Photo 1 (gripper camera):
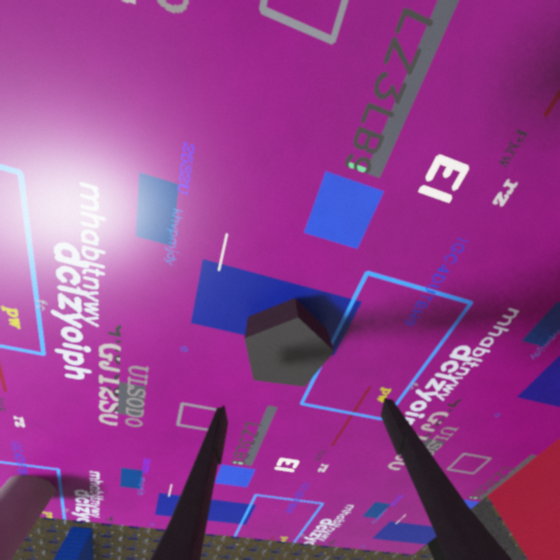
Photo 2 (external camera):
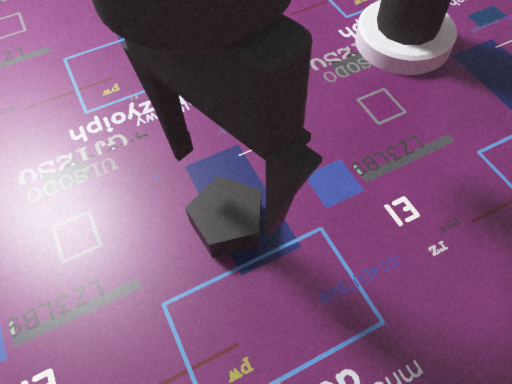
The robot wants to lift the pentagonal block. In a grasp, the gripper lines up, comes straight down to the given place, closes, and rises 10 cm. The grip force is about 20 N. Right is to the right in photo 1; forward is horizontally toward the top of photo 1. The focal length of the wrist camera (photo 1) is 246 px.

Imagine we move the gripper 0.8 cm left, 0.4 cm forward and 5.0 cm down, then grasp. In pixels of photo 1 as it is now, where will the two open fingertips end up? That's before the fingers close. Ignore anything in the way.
[227, 340] and [341, 335]

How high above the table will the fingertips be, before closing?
0.8 cm

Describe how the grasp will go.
It's held firmly, and lifts cleanly.
